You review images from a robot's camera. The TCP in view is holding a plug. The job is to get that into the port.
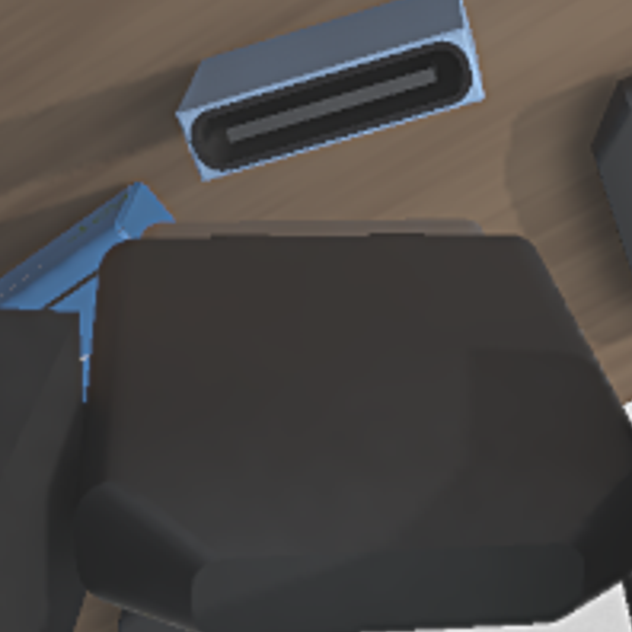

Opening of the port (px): (329, 107)
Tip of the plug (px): (314, 246)
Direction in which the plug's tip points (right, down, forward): [-0.15, -0.48, 0.86]
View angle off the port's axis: 17°
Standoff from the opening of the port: 39 mm
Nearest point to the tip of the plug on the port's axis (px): (309, 235)
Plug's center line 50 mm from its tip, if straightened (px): (267, 573)
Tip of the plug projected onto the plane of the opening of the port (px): (333, 116)
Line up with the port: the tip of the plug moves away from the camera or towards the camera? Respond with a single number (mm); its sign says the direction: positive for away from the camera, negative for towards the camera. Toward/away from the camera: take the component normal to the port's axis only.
-1
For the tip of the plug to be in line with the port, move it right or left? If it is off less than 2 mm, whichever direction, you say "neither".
neither
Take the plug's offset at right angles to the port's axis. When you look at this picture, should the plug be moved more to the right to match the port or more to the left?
left
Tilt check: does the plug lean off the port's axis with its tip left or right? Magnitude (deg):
Left, 9°
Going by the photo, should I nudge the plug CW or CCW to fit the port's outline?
Nudge it 20° CCW.
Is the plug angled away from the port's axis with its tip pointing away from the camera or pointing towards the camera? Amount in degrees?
Towards, 1°
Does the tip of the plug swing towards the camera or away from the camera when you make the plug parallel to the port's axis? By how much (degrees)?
Away, 1°
